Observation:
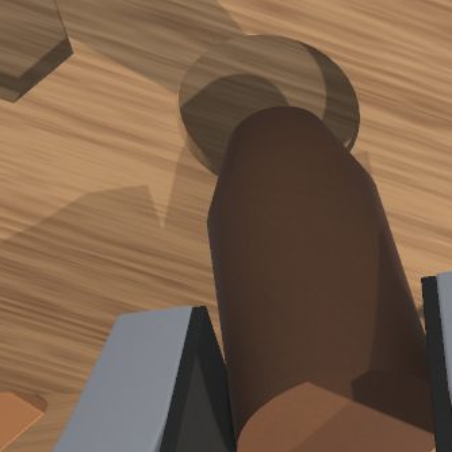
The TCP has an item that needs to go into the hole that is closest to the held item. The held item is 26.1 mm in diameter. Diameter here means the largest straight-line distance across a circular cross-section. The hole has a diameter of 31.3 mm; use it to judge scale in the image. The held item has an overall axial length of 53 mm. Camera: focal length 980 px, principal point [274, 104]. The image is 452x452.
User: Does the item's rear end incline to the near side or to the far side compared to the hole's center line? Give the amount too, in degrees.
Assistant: 6 deg to the far side
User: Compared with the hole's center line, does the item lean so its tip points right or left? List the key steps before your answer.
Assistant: Tip at [278, 145]
50 mm back along its center line: [340, 417]
If it were straight, that would be at [244, 383]
The difference has a component of 101.8 px right
At about 8.32 px/mm, that's 101.8 / 8.32 = 12.2 mm
Its rear end leans asin(12.2 / 50) = 14° that way, so its tip points left
=> left
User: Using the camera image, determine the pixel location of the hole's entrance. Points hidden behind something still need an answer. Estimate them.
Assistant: [267, 116]
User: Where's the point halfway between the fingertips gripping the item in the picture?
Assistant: [330, 362]
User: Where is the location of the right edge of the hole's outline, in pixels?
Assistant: [358, 131]
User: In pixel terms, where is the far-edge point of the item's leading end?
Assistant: [270, 183]
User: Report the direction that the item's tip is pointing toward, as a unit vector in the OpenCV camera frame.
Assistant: [-0.15, -0.63, 0.76]
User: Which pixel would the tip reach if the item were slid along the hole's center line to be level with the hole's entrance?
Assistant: [282, 118]
